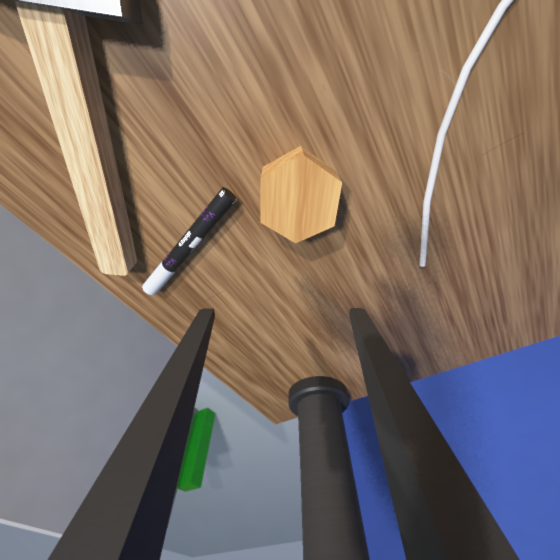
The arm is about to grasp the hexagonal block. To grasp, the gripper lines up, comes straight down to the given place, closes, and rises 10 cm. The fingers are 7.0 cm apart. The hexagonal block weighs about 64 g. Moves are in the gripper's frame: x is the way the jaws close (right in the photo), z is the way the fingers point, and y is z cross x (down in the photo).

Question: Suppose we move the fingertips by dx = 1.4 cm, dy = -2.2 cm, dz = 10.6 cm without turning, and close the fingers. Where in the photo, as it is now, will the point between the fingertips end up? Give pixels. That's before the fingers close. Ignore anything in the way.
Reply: (299, 199)

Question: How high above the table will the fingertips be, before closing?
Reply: 2.9 cm

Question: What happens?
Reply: It's held firmly, and lifts cleanly.

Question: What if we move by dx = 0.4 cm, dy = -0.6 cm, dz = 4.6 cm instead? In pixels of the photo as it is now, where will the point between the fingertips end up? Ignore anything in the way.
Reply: (288, 255)

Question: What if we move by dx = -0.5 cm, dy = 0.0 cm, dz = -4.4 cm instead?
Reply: (269, 389)

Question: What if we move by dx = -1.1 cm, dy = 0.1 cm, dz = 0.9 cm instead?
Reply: (261, 300)

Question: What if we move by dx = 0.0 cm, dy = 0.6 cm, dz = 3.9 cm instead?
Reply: (281, 277)
